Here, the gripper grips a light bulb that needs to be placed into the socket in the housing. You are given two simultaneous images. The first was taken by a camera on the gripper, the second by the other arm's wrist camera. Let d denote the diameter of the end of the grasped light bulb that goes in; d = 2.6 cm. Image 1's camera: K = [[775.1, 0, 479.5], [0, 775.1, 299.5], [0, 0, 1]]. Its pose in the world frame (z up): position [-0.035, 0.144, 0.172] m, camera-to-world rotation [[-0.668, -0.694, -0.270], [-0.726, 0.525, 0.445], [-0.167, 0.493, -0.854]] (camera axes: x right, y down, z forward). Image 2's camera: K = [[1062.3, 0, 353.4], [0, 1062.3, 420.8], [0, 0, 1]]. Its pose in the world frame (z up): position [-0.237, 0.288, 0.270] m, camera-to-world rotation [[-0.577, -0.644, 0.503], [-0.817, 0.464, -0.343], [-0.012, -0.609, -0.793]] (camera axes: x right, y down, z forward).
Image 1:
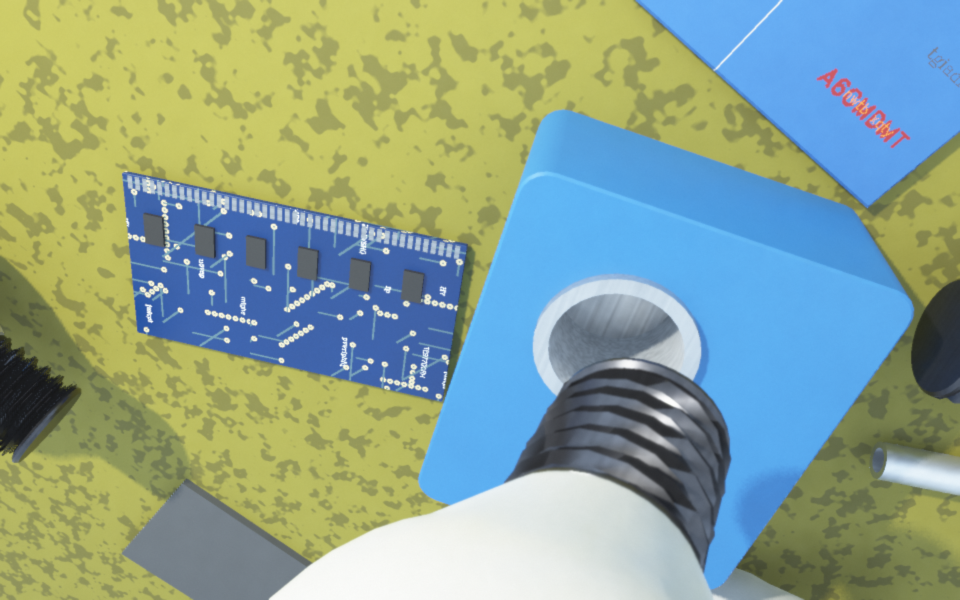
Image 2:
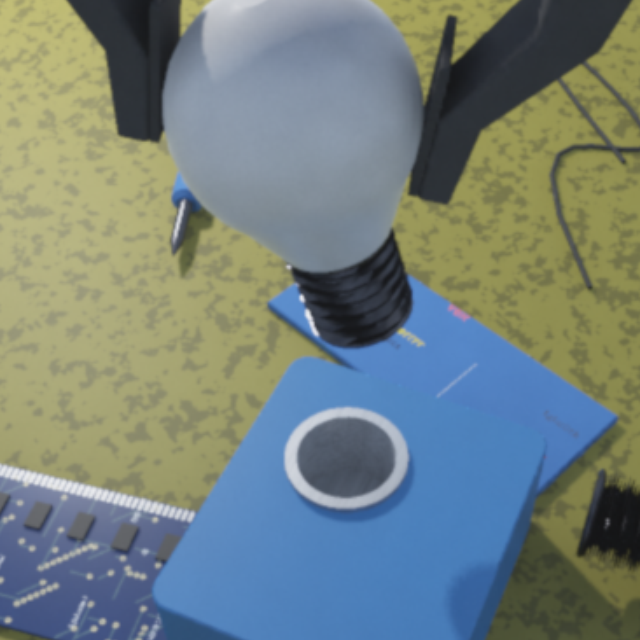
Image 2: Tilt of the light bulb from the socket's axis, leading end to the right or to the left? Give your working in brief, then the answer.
Leading end at (363,312)
50 mm back along its center line: (304,143)
If it were straight, that would be at (362,143)
The difference has a component of 57.6 px to the left
At about 4.88 px/mm, that's 57.6 / 4.88 = 11.8 mm
Its back end leans asin(11.8 / 50) = 14° that way, so its leading end points to the right
Answer: Right
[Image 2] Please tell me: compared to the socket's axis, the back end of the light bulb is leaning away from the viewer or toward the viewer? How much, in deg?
Away, 3 deg
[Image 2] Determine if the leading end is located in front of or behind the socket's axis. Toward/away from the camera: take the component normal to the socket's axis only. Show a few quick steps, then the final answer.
Image 2: leading end at (363,312), socket at (346,456)
Image 1: leading end at (640,430), socket at (615,352)
Let g be the gap along the axis, d the offset away from image 2's camera, and s the offset to the right in image 2
s ≈ 5.0 mm
In image 2 it looks 34.5 mm out along the axis: 0.58 g + 0.81 d - 0.01 s = 34.5
In image 1 it looks 11.0 mm out along the axis: 0.55 g - 0.83 d - 0.07 s = 11.0
Solving: g = 40.9 mm, d = 13.4 mm
Answer: Behind
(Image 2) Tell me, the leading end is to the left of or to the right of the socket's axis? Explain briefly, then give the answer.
Leading end at (363,312), socket at (346,456)
Gap along the axis ≈ 40.7 mm
Pushed straight in, it lands at (364,415)
Its miss has a component of 18.5 px to the right
Scale that way ≈ 3.74 px/mm
Offset = 18.5 / 3.74 = 4.9 mm
Answer: Right
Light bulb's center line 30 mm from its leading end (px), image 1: (577,587)
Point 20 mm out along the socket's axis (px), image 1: (613,415)
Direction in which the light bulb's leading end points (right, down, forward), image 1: [0.40, -0.45, 0.80]
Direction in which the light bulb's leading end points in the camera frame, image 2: [0.25, 0.62, 0.74]
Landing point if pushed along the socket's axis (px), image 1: (637,292)
